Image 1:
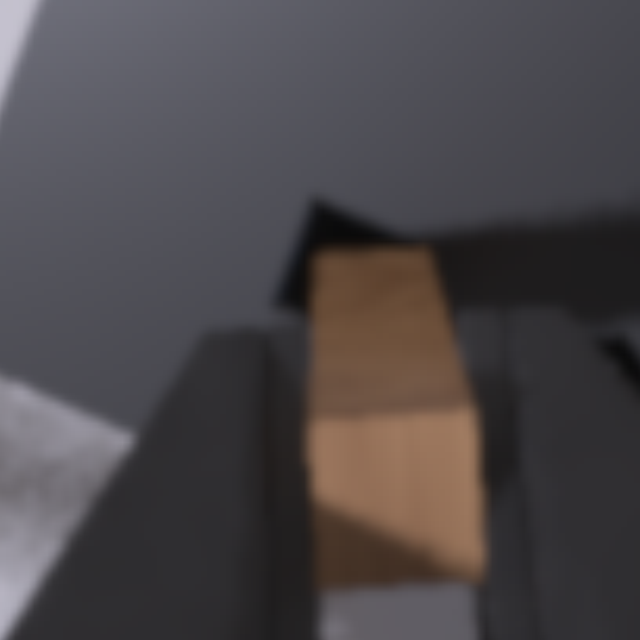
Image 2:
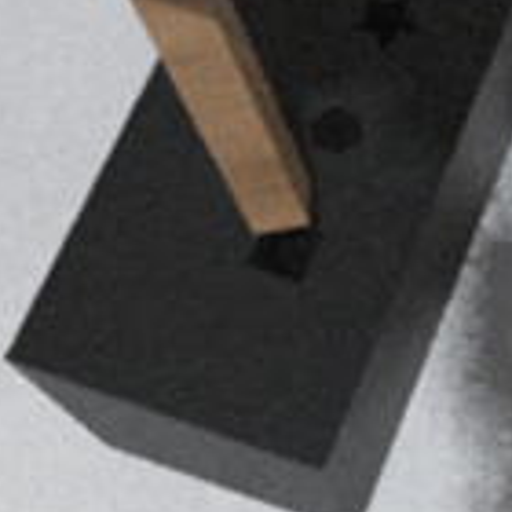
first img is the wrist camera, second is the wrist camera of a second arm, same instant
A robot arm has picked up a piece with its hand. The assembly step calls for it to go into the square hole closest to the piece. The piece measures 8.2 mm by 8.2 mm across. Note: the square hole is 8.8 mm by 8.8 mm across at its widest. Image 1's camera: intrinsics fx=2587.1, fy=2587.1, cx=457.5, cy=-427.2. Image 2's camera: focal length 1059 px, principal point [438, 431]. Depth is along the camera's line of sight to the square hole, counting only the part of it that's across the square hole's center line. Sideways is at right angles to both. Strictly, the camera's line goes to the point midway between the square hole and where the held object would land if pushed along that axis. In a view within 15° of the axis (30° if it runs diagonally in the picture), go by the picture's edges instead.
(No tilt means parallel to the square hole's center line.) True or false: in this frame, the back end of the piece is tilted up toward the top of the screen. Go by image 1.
True
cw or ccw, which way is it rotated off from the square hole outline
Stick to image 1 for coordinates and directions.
ccw
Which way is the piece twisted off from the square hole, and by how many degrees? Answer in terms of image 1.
Counterclockwise, 25°
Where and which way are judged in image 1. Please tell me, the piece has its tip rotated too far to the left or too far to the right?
Too far to the left.
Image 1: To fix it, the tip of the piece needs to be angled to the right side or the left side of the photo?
It needs to be angled to the right side.
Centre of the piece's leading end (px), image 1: [374, 308]
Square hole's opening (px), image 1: [347, 275]
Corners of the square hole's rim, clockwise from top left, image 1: [315, 201], [420, 245], [379, 350], [275, 305]
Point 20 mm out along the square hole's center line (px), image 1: [293, 357]
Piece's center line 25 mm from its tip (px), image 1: [381, 365]
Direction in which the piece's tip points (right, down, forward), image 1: [-0.05, 0.13, 0.99]
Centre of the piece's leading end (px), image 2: [281, 206]
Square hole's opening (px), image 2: [284, 246]
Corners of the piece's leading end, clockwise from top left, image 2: [255, 189], [309, 180], [308, 224], [254, 233]
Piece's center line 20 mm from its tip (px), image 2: [233, 106]
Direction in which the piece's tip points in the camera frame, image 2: [0.18, 0.46, 0.87]
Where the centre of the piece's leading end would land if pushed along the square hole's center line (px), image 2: [288, 227]
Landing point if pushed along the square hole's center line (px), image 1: [388, 284]
